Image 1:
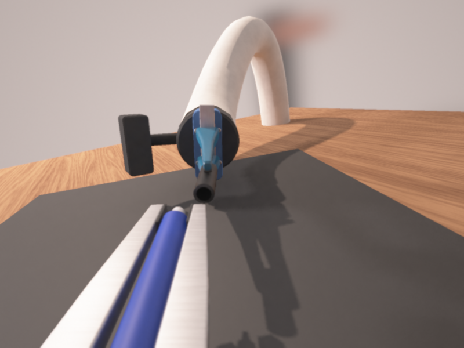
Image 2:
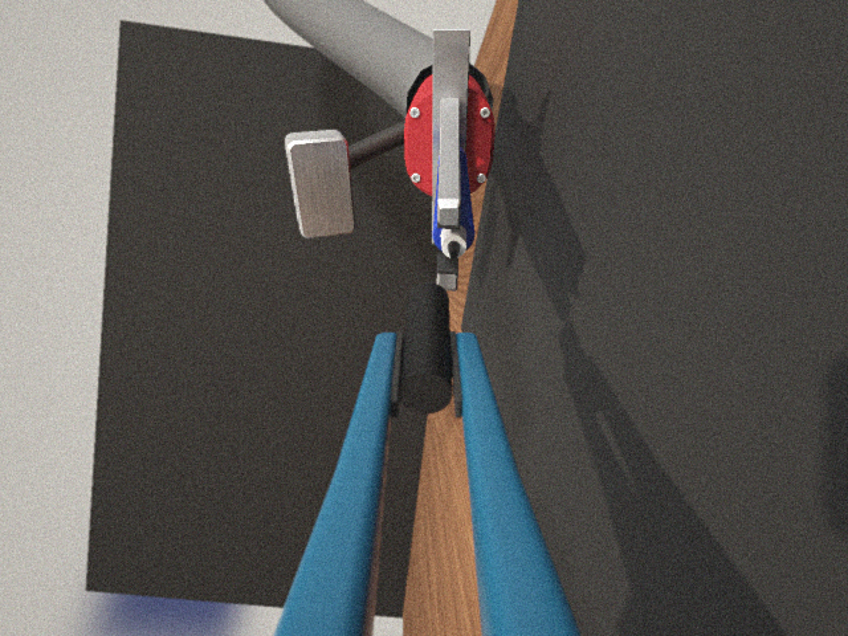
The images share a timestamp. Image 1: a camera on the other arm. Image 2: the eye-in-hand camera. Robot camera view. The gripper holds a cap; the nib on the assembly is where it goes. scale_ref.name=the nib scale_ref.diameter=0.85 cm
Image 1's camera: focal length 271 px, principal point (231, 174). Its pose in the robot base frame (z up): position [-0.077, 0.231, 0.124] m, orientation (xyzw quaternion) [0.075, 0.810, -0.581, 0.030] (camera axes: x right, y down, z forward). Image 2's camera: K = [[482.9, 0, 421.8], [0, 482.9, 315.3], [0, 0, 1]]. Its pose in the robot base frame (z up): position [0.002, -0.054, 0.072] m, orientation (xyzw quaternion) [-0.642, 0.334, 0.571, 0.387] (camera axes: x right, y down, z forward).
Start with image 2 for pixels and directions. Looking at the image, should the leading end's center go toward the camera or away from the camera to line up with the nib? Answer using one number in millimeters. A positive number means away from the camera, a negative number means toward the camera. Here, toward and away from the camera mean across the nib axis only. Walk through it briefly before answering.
Image 2: leading end at (428, 299), nib at (454, 255)
Image 1: leading end at (203, 193), nib at (180, 207)
Let g be the gap along the axis, d the offset away from image 2's camera, and s the offset to the right in image 2
s ≈ -7.3 mm
In image 2 it looks 13.6 mm out along the axis: 0.41 g + 0.91 d + 0.05 s = 13.6
In image 1 it looks 10.8 mm across the axis (right is positive): 0.94 d + 0.35 s = 10.8
Solving: g = 2.5 mm, d = 14.2 mm
Final answer: -14.2
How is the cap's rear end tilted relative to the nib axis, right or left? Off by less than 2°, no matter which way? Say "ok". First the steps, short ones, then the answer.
Leading end at (428, 299)
30 mm back along its center line: (426, 359)
If it were straight, that would be at (424, 356)
The difference has a component of 2.5 px right
At about 3.84 px/mm, that's 2.5 / 3.84 = 0.7 mm
Its rear end leans asin(0.7 / 30) = 1° that way, so its leading end points left
Final answer: ok
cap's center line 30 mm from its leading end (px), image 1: (207, 176)
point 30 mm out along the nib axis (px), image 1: (186, 187)
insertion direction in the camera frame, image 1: [0.03, 0.35, -0.94]
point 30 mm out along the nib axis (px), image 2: (454, 305)
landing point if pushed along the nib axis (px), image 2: (428, 295)
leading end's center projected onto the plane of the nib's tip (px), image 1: (203, 195)
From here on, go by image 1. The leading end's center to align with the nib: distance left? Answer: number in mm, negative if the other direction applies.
11.6
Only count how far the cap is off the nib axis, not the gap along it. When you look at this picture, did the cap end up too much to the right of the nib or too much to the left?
right
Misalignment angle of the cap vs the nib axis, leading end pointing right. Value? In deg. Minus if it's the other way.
-2
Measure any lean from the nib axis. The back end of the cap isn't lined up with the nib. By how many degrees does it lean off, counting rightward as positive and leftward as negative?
+2°
